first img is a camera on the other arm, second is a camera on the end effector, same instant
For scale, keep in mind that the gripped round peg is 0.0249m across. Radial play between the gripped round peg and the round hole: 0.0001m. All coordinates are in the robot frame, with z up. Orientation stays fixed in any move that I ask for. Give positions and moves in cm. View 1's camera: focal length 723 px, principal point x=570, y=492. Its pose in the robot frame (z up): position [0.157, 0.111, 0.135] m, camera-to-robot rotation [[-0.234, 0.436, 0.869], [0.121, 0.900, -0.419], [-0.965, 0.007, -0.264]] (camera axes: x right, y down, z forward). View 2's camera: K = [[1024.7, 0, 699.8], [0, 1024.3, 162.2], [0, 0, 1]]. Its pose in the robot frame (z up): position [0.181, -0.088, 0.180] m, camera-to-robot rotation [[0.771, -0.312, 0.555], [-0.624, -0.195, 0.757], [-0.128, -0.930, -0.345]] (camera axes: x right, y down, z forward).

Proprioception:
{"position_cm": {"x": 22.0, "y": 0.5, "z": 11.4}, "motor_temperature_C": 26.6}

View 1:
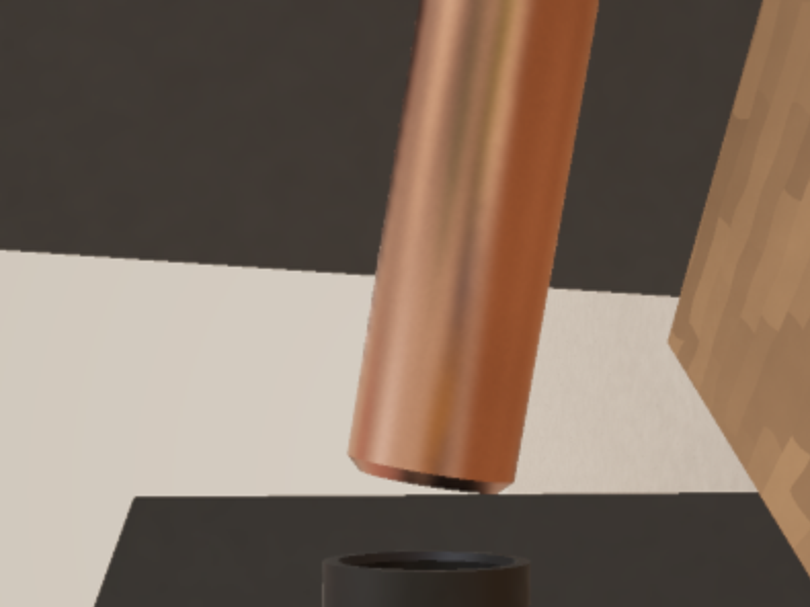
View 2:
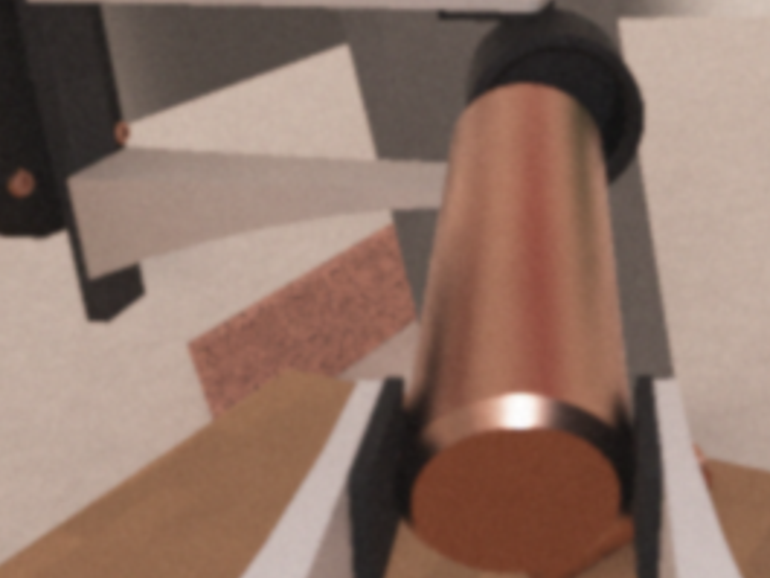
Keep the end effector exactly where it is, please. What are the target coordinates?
{"x": 22.0, "y": 0.5, "z": 11.4}
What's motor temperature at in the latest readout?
26.6 C
